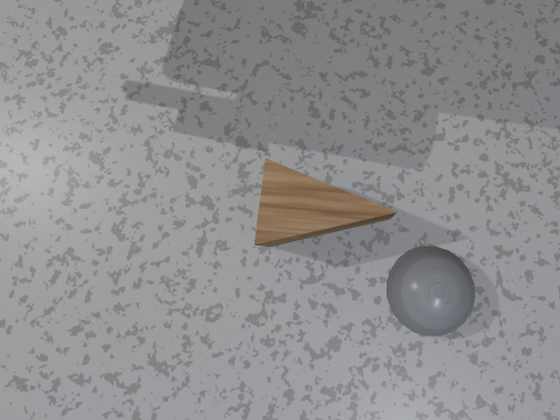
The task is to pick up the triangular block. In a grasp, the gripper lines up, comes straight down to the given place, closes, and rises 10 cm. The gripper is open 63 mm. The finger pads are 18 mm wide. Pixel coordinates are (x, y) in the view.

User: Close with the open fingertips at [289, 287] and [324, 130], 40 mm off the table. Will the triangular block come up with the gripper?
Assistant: No.
